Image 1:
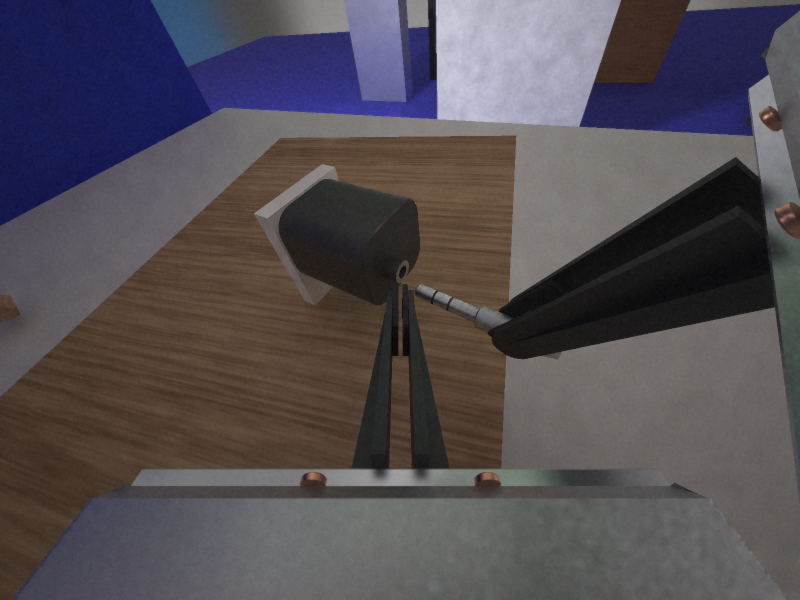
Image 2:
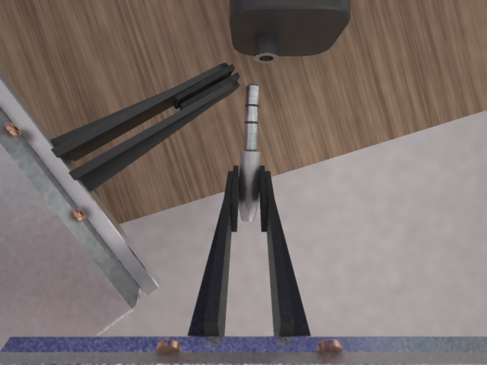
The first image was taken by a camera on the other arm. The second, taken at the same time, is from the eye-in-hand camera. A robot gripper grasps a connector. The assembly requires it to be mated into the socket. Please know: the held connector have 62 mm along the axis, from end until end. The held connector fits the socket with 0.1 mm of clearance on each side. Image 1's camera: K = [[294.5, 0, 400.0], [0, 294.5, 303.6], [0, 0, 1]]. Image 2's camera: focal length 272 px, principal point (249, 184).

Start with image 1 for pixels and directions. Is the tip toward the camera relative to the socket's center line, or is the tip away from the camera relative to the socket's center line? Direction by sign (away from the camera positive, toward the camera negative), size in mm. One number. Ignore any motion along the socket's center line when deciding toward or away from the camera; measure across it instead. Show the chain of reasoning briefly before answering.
Image 1: tip at (417, 289), socket at (402, 271)
Image 2: tip at (252, 85), socket at (266, 58)
Let g be the gap along the axis, d the offset away from image 1's camera, and s the offset downward in image 1
s ≈ 5.4 mm
In image 1 it looks 8.9 mm out along the axis: 0.9 g + 0.43 d - 0.01 s = 8.9
In image 2 it looks -6.1 mm across the axis (right is positive): 0.55 d - 0.83 s = -6.1
Solving: g = 11.4 mm, d = -2.9 mm
Answer: -2.9
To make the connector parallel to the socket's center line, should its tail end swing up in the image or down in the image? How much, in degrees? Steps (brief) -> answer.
Tip at (417, 289)
30 mm back along its center line: (478, 316)
If it were straight, that would be at (480, 314)
The difference has a component of 2.6 px down in the image
At about 2.43 px/mm, that's 2.6 / 2.43 = 1.1 mm
Its tail end leans asin(1.1 / 30) = 2° that way, so its tip points up in the image
Answer: up, 2 degrees
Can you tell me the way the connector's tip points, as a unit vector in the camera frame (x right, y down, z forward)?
[-0.83, -0.38, 0.41]
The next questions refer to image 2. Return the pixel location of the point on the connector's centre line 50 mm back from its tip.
(248, 194)
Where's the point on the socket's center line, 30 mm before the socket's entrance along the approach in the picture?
(265, 126)
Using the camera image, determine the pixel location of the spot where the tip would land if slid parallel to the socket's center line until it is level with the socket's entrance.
(252, 59)
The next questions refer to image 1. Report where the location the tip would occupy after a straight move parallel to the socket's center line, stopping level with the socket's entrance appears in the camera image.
(396, 281)
